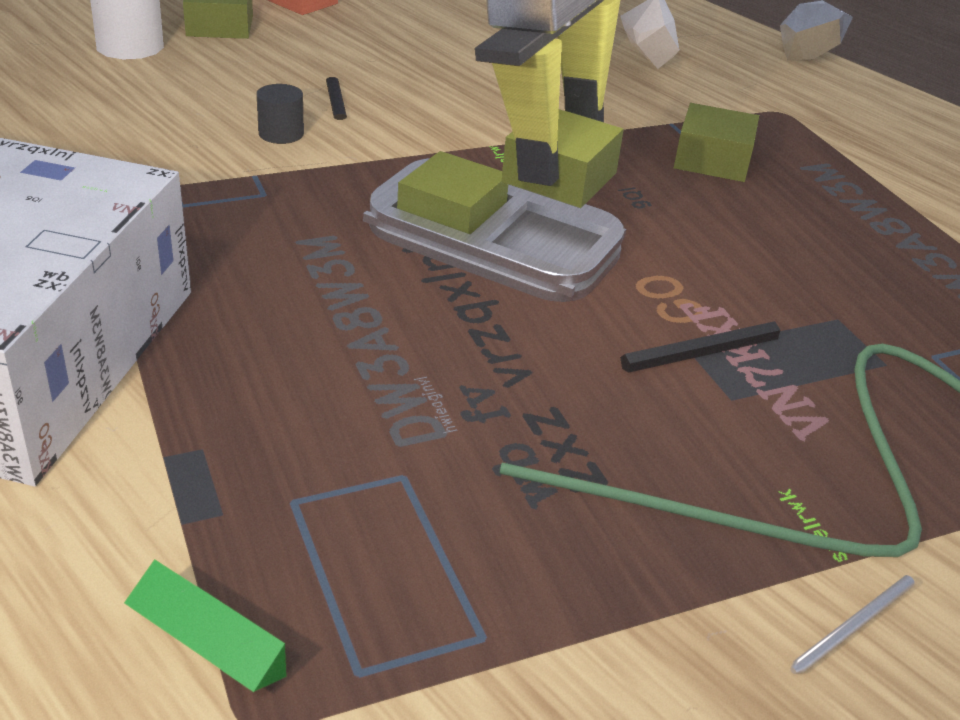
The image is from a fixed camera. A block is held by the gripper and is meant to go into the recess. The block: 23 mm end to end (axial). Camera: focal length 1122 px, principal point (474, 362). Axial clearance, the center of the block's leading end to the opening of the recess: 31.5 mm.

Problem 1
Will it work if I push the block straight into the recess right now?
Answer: No. Move the block 1.9 mm left. Then guide it straight in.
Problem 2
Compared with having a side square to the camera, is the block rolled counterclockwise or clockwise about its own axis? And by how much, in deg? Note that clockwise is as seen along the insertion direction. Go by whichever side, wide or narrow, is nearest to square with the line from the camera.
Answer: Clockwise, 22°
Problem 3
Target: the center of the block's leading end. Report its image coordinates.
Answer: (559, 177)
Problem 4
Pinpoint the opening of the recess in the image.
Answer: (548, 234)
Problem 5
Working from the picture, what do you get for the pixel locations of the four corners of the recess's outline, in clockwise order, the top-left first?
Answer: (484, 239), (527, 200), (609, 228), (570, 270)
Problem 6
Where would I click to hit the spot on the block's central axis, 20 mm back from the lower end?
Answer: (564, 138)
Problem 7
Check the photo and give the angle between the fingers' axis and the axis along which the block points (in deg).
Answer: 9°
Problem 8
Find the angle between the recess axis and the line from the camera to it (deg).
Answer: 59°
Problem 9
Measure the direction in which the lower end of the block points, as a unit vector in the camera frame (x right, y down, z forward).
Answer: [-0.07, 0.78, 0.62]
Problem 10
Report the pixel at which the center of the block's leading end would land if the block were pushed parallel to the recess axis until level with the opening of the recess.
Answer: (551, 235)
